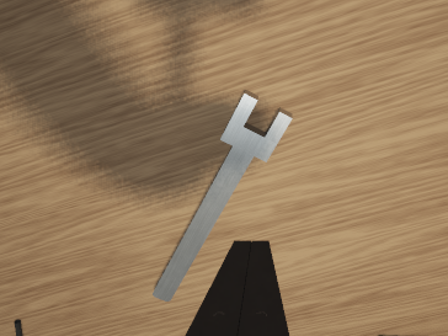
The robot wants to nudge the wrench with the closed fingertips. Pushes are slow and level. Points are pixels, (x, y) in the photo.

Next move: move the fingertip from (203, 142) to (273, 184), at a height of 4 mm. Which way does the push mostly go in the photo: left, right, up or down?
right

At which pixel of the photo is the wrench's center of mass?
(213, 202)

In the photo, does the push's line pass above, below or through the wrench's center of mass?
Above it

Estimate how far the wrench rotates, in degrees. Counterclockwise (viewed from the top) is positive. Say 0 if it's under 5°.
-26
